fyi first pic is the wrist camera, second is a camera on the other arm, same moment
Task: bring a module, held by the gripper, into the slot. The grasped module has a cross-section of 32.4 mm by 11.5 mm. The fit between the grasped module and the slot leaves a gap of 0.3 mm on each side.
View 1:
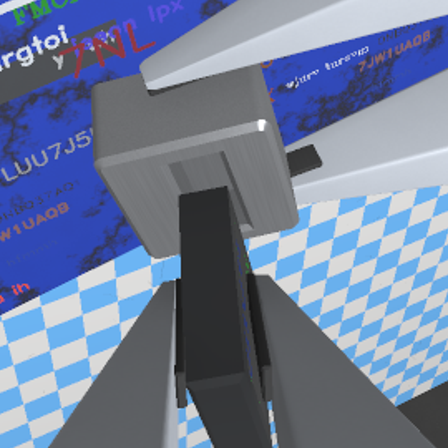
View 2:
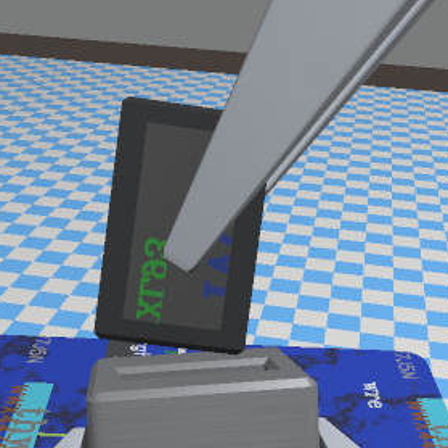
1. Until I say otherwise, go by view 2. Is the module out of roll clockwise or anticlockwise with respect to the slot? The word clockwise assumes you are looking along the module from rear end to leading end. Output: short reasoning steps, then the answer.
Across its leading end, its midline runs from [100, 336] to [234, 352]
Matched to the slot, that would run from [100, 336] to [234, 351]
So it's rolled about 2° clockwise
=> clockwise

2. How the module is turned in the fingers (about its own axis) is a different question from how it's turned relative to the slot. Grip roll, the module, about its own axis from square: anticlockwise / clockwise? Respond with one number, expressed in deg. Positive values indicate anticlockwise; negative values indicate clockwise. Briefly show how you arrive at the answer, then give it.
Across its leading end, its midline runs from [100, 336] to [234, 352]
Square in the fingers, that would run from [102, 334] to [234, 353]
So it's rolled about 10° anticlockwise
=> 10

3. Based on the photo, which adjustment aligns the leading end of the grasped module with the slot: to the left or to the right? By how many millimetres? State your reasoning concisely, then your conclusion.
Leading end at [168, 344], slot at [194, 368]
Gap along the axis ≈ 5.8 mm
Pushed straight in, it lands at [169, 369]
Its miss has a component of 25.1 px to the left
Scale that way ≈ 4.52 px/mm
Offset = 25.1 / 4.52 = 5.6 mm
=> right, 5.6 mm

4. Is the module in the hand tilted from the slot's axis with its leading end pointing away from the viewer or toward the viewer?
toward

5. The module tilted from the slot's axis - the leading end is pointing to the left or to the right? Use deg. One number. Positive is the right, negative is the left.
-10

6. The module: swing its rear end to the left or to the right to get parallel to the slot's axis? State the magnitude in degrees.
left, 10°

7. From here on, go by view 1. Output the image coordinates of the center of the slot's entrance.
[210, 199]

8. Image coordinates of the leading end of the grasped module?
[217, 231]

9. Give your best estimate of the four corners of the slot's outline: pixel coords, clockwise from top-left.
[167, 167], [219, 155], [248, 228], [202, 238]

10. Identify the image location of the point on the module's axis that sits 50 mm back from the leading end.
[231, 419]

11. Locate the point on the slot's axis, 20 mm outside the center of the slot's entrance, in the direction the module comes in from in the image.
[220, 272]

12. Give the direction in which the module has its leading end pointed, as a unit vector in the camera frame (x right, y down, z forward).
[-0.08, -0.67, 0.74]

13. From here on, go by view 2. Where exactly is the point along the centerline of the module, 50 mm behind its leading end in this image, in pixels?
[197, 116]

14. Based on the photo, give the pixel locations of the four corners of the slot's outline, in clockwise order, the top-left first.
[119, 368], [263, 358], [273, 368], [119, 379]

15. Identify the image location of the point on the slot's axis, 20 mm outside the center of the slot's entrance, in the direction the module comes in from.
[190, 278]

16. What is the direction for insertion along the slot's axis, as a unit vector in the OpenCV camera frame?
[0.05, 0.99, 0.10]

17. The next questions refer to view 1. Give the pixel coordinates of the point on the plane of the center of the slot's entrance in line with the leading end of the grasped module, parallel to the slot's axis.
[214, 211]

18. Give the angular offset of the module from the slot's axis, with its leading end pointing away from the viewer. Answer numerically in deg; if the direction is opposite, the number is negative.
10

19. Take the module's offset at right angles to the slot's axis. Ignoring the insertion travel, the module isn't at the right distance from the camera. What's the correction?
Bring it closer to the camera.

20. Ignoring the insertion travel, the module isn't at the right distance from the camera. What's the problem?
It's too far from the camera.
